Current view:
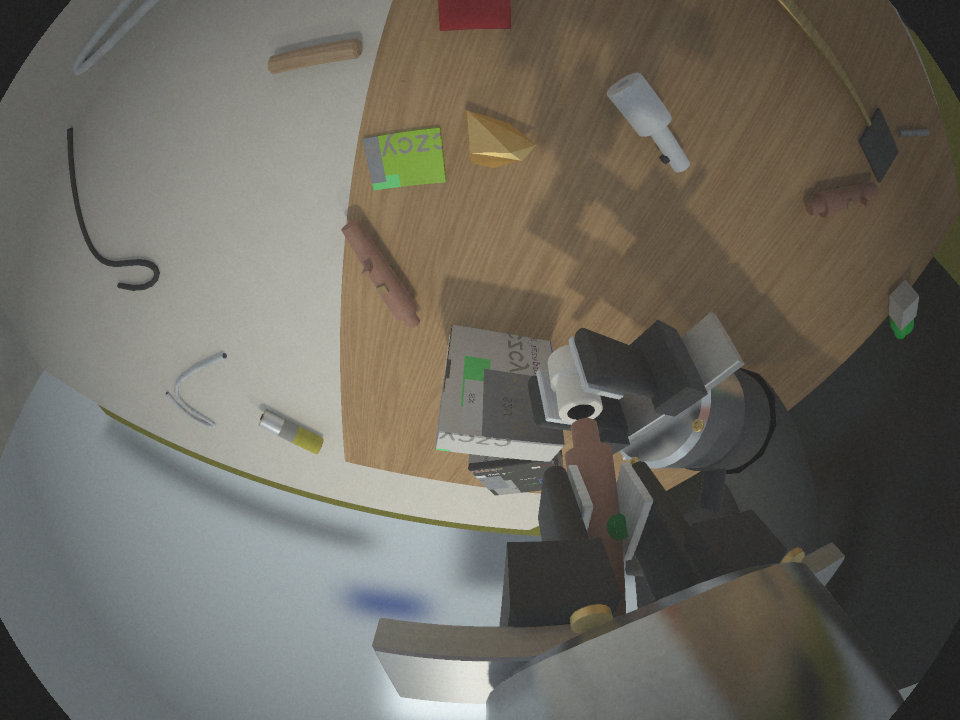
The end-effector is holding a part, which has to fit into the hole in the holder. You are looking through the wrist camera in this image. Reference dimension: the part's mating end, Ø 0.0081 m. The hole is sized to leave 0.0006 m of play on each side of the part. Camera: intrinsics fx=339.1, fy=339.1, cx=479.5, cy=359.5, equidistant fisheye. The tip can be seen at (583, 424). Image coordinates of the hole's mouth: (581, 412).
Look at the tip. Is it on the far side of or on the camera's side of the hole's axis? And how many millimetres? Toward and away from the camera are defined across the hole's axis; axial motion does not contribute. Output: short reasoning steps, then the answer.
Tip at (583, 424), hole at (581, 412)
Gap along the axis ≈ 7.1 mm
Pushed straight in, it lands at (580, 405)
Its miss has a component of 7.0 px towards the camera
Scale that way ≈ 1.66 px/mm
Offset = 7.0 / 1.66 = 4.2 mm
Answer: Camera's side, 4.2 mm

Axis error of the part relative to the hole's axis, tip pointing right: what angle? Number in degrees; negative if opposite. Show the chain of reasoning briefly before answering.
Tip at (583, 424)
30 mm back along its center line: (597, 521)
If it were straight, that would be at (597, 520)
The difference has a component of 0.2 px right
At about 3.79 px/mm, that's 0.2 / 3.79 = 0.1 mm
Its tail end leans asin(0.1 / 30) = 0° that way
Answer: 0
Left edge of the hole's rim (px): (567, 414)
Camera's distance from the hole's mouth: 11.2 cm
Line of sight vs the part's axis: 61°
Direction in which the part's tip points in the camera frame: [0.02, -0.75, 0.66]
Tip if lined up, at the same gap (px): (584, 431)
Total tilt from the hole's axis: 1°
